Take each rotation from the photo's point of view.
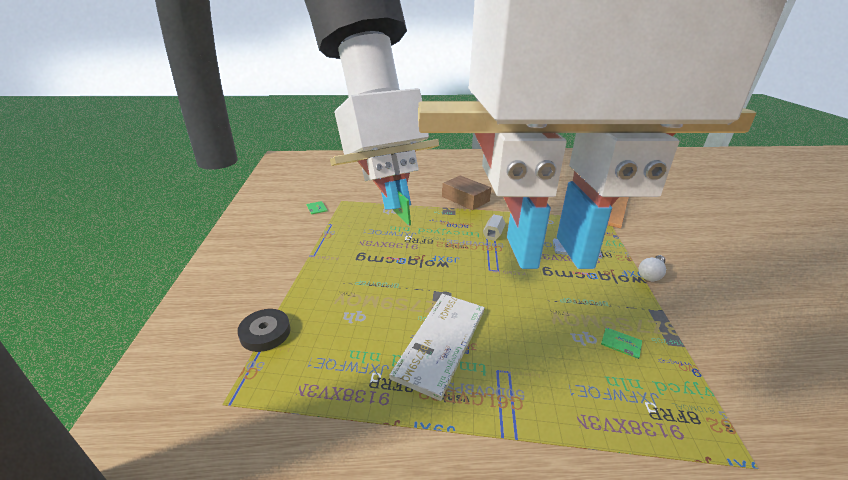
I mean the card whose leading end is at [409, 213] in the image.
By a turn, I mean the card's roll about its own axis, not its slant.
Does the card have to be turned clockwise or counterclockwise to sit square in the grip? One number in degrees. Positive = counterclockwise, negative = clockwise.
-6.2
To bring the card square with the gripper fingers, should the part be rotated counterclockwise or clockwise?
Clockwise
